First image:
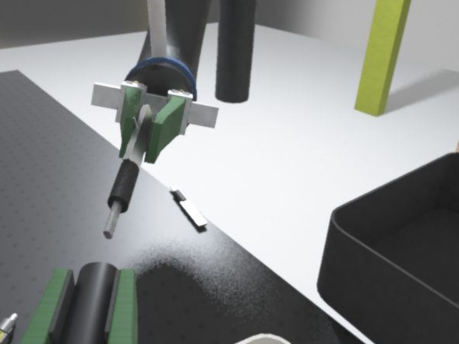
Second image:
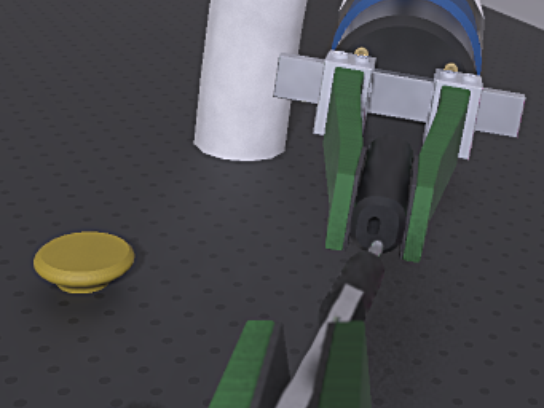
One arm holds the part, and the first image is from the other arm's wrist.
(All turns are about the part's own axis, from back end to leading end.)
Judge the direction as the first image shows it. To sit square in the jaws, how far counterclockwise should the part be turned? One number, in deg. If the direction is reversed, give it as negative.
-25
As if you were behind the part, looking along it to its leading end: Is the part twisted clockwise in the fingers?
Yes
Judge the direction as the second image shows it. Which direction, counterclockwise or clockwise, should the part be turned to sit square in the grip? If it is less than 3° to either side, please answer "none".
Counterclockwise
